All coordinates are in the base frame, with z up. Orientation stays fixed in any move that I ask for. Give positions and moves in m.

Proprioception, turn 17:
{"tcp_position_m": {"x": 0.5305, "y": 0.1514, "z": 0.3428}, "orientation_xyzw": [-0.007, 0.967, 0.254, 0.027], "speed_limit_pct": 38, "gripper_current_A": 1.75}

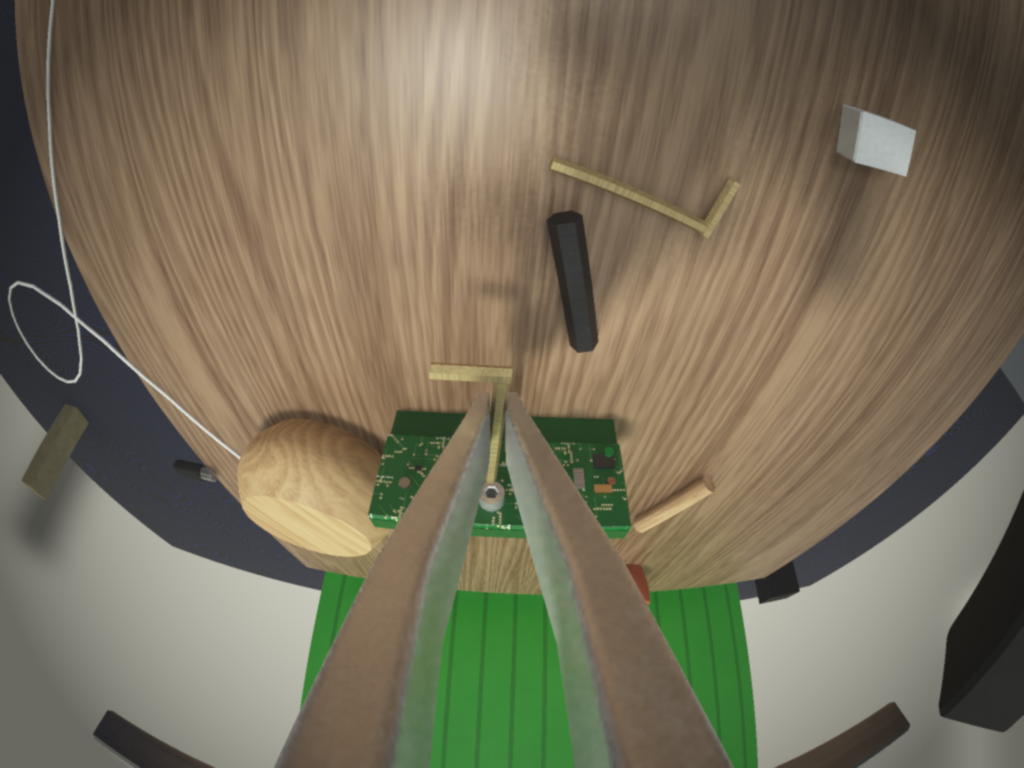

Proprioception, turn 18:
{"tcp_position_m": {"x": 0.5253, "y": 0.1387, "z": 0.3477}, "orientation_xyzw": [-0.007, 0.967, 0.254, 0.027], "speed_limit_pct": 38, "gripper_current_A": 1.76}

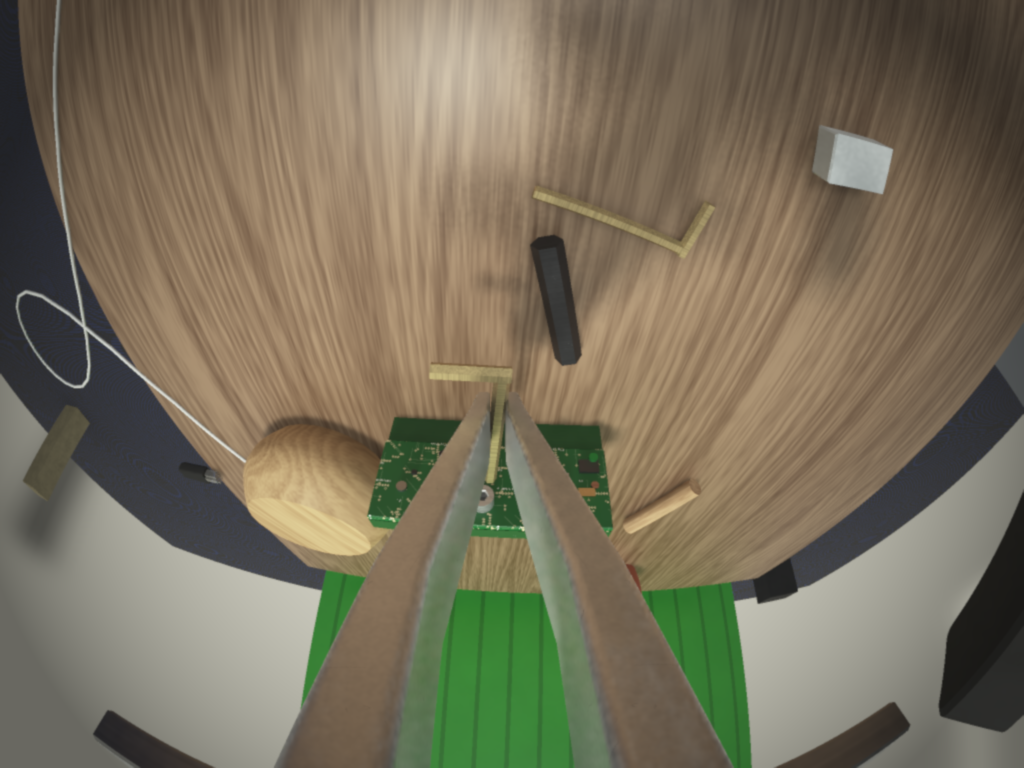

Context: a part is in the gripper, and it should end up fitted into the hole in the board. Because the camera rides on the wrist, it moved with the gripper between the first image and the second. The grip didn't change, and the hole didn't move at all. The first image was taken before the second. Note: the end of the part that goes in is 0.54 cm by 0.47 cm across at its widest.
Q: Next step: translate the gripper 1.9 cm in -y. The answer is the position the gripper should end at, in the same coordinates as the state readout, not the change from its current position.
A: {"x": 0.5253, "y": 0.1197, "z": 0.3477}
